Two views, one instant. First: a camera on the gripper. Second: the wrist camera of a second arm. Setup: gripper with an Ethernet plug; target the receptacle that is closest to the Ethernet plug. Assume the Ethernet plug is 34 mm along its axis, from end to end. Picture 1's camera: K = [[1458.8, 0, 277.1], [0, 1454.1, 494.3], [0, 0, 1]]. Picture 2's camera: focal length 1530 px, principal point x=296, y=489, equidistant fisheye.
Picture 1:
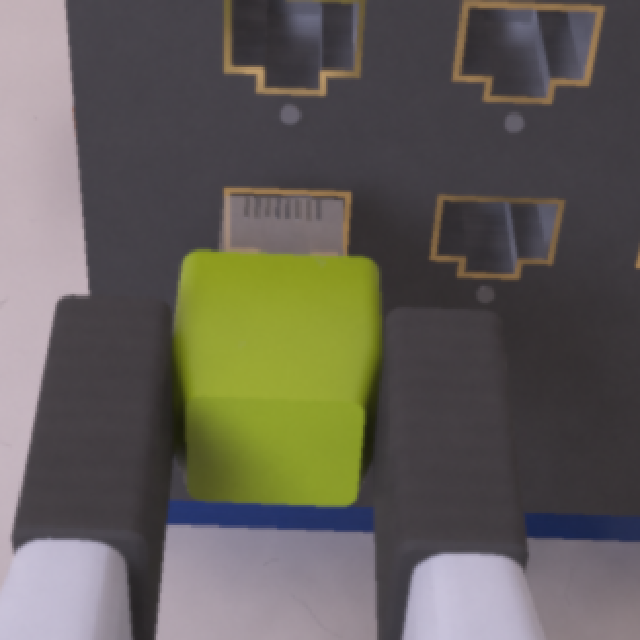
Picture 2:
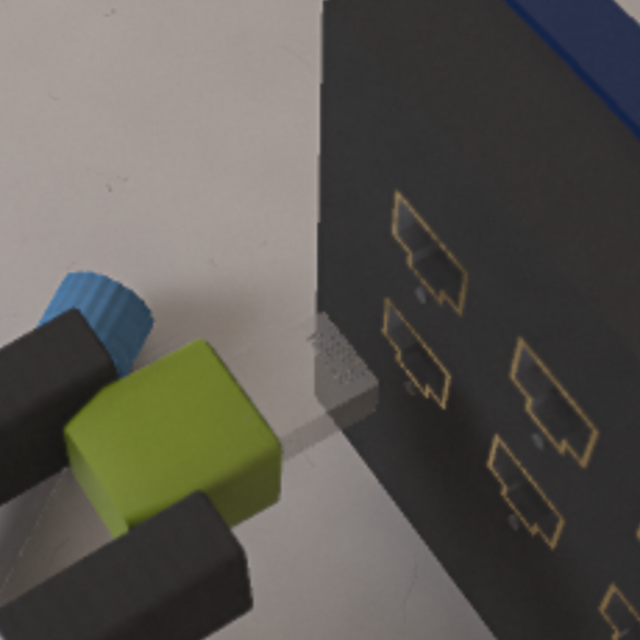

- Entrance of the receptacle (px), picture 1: x=286, y=222
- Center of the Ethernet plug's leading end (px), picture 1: x=282, y=225
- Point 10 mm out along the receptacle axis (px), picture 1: x=284, y=280
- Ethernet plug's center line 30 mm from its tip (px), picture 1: x=274, y=420
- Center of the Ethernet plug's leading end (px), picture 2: x=350, y=360
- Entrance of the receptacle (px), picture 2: x=415, y=353
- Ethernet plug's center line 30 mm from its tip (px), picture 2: x=130, y=480
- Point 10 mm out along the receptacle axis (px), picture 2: x=348, y=391
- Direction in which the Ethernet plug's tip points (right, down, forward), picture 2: [0.84, -0.47, 0.27]
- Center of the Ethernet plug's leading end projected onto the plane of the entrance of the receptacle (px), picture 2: x=417, y=322
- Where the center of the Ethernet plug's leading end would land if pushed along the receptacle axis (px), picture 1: x=284, y=170
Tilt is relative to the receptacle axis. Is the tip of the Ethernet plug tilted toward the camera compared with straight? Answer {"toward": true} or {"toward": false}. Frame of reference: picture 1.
{"toward": false}
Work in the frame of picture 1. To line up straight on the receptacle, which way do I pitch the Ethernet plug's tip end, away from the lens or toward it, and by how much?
Toward the lens, 3°
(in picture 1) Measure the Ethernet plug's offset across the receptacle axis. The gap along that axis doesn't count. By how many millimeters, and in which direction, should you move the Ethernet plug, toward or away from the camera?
7 mm away from the camera
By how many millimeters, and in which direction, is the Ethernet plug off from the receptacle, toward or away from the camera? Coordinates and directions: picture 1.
7 mm toward the camera
